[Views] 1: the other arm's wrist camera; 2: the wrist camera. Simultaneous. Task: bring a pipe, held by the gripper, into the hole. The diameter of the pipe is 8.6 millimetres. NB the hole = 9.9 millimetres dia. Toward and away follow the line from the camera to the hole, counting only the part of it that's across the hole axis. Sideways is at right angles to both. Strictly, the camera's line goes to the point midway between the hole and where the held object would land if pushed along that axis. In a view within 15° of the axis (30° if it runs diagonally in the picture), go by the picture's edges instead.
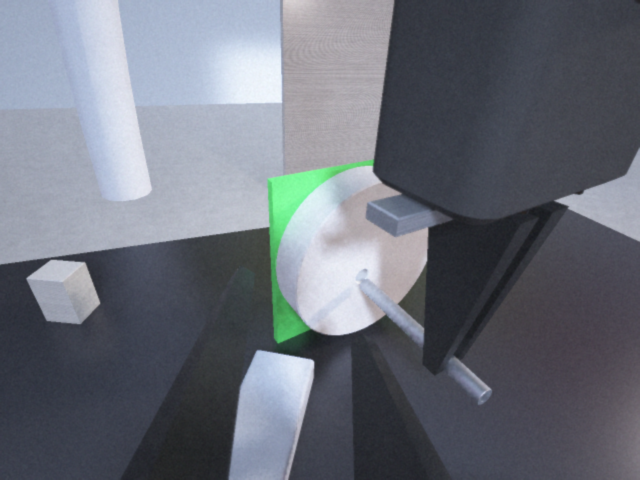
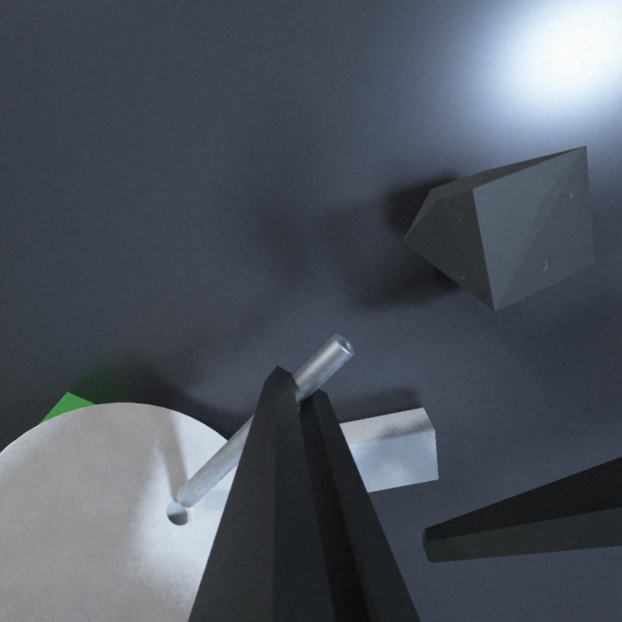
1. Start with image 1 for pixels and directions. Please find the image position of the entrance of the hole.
(362, 276)
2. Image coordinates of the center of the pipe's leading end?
(365, 284)
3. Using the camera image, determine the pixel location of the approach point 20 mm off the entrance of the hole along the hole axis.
(383, 293)
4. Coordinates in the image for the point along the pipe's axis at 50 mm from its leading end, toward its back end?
(418, 334)
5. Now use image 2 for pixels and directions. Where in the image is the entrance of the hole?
(179, 511)
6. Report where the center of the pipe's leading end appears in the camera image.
(187, 496)
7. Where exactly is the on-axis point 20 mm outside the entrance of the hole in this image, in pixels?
(204, 479)
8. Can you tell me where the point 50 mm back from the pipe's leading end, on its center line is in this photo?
(263, 422)
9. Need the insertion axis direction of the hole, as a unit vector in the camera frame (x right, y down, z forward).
[-0.57, 0.76, 0.31]
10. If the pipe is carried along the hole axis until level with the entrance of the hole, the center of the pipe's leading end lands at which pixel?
(182, 502)
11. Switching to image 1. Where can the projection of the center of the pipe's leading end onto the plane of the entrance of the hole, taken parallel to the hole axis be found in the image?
(361, 281)
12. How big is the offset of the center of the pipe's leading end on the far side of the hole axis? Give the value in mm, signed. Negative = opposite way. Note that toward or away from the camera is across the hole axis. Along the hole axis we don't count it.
2.8
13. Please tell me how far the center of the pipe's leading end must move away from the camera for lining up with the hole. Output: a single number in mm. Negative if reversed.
-2.8
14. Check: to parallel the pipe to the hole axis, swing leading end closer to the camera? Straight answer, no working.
yes
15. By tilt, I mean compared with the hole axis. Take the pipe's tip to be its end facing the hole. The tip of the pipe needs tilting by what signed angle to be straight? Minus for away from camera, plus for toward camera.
+5°
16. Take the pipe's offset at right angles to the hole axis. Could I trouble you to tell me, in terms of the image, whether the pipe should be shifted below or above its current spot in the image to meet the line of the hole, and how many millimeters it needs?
Above, 2.7 mm
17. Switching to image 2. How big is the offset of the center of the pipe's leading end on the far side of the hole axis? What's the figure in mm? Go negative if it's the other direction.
3.7
